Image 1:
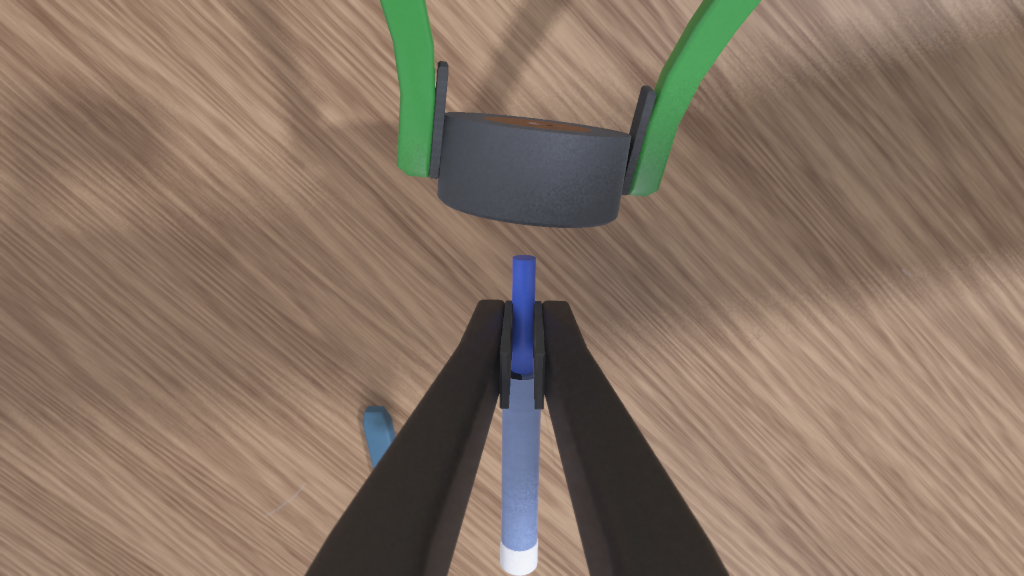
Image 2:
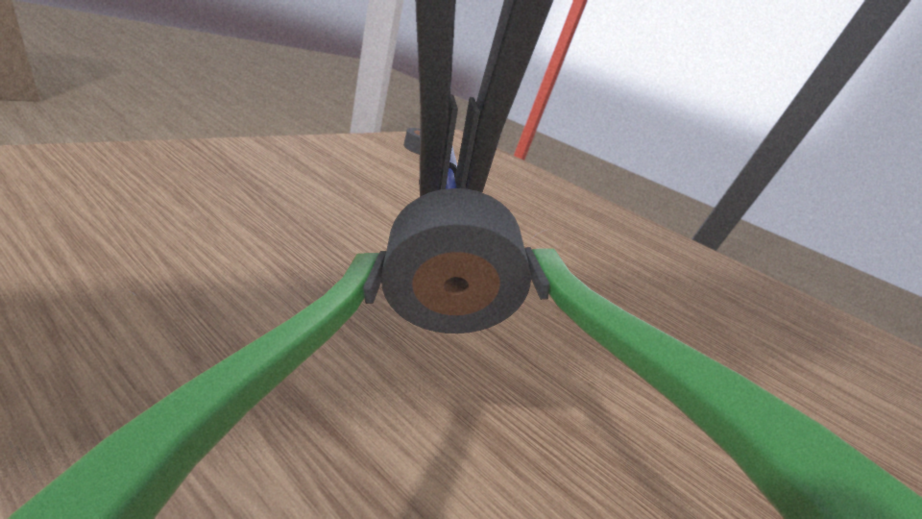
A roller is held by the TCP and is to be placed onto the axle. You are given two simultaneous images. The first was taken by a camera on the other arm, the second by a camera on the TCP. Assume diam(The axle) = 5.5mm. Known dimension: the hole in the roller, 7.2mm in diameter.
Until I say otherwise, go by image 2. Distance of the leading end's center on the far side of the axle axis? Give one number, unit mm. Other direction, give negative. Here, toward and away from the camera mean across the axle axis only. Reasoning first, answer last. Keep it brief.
Image 2: leading end at [455, 245], axle at [454, 215]
Image 1: leading end at [527, 206], axle at [524, 257]
Let g be the gap along the axis, d the offset away from image 2's camera, and s the offset to the right in image 2
s ≈ -1.6 mm
In image 2 it looks 9.5 mm out along the axis: 0.58 g + 0.82 d + 0.01 s = 9.5
In image 1 it looks 12.1 mm out along the axis: 0.97 g + 0.24 d - 0.08 s = 12.1
Solving: g = 11.5 mm, d = 3.5 mm
Answer: 3.5
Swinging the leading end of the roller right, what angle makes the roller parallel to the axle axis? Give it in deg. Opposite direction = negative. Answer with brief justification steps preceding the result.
Leading end at [455, 245]
10 mm back along its center line: [455, 265]
If it were straight, that would be at [458, 266]
The difference has a component of 3.0 px left
At about 3.3 px/mm, that's 3.0 / 3.3 = 0.9 mm
Its tail end leans asin(0.9 / 10) = 5° that way, so its leading end points right
Answer: -5
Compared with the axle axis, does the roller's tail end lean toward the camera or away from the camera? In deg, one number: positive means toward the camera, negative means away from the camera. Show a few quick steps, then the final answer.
If it were straight, the roller would be seen about 40° from end-on
It's seen about 38° from end-on
Its tail end leans 40 - 38 = 2° toward the camera, so its leading end points away from the camera
Answer: 2
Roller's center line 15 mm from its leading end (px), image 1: [535, 141]
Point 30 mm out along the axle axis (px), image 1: [526, 125]
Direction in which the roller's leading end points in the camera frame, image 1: [-0.11, 0.94, 0.31]
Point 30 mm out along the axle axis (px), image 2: [466, 276]
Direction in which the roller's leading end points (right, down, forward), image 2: [-0.01, -0.65, 0.76]
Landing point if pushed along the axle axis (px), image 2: [451, 224]
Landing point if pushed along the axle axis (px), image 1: [526, 253]
